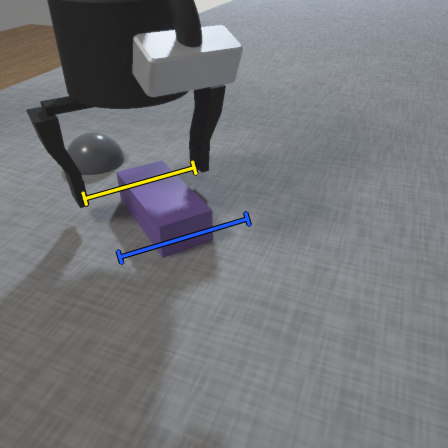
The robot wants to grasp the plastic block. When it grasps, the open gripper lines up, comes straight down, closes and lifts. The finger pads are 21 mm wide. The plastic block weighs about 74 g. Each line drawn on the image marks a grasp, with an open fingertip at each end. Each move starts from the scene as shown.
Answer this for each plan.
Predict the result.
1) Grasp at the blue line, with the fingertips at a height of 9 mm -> It's held firmly, and lifts cleanly.
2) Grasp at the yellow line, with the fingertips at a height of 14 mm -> It's held firmly, and lifts cleanly.
